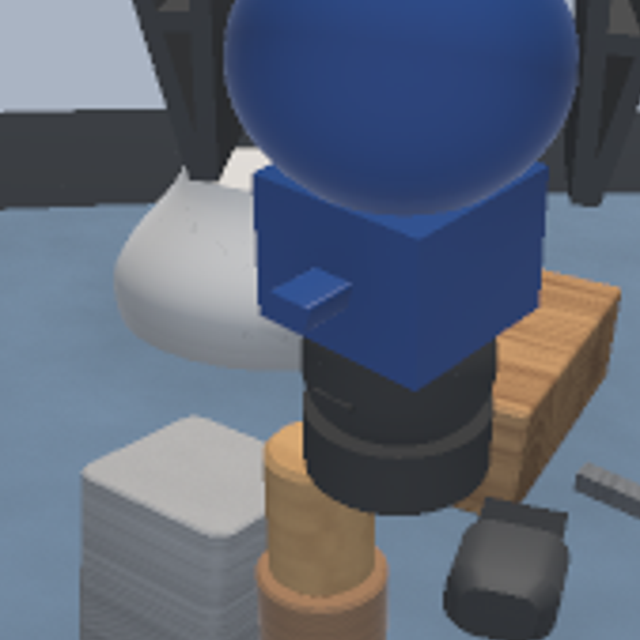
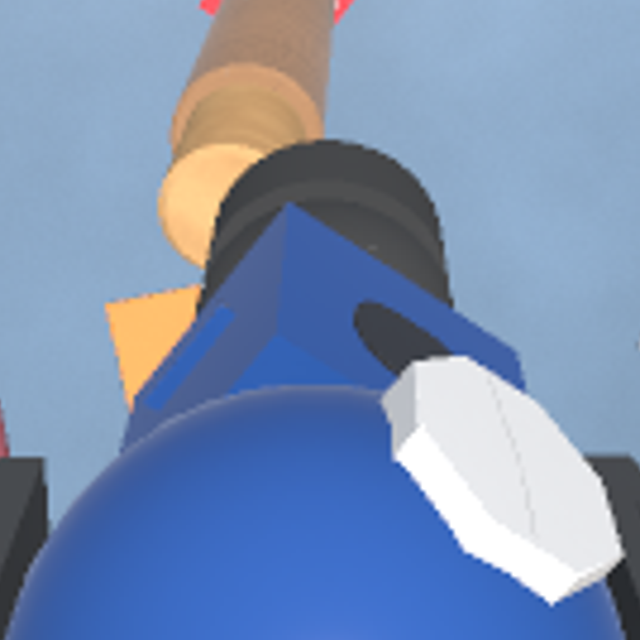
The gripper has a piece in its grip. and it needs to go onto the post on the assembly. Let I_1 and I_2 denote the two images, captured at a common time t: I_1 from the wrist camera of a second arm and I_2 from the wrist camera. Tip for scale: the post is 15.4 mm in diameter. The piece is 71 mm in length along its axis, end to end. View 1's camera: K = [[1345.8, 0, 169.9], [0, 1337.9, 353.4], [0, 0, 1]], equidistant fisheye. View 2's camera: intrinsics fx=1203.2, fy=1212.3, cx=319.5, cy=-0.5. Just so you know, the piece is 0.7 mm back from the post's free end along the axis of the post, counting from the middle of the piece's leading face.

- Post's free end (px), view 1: (318, 445)
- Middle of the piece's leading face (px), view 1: (396, 457)
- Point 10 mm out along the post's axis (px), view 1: (317, 383)
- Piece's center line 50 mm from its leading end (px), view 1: (401, 108)
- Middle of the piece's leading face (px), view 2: (327, 244)
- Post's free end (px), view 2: (227, 214)
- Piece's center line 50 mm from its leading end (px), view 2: (317, 615)
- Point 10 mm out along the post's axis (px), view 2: (216, 258)
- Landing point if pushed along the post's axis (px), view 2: (327, 241)
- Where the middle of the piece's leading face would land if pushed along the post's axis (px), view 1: (396, 462)

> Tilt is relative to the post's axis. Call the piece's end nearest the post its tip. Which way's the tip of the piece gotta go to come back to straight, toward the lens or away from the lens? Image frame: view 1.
Toward

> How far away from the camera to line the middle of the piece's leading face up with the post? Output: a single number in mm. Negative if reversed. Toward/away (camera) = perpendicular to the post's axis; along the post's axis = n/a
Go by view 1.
4

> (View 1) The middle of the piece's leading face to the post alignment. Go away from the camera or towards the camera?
Away

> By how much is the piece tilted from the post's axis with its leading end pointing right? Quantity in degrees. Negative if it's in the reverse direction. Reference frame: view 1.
-1

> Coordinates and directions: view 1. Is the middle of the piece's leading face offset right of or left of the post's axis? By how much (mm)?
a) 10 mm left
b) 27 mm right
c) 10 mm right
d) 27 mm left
c

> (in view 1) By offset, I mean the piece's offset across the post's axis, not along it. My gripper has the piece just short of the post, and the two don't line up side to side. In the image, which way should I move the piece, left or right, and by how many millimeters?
Left, 10 mm

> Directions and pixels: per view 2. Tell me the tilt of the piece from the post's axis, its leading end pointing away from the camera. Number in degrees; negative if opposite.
-3

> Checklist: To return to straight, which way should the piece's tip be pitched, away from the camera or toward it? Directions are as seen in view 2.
The tip should be pitched 3° away from the camera.
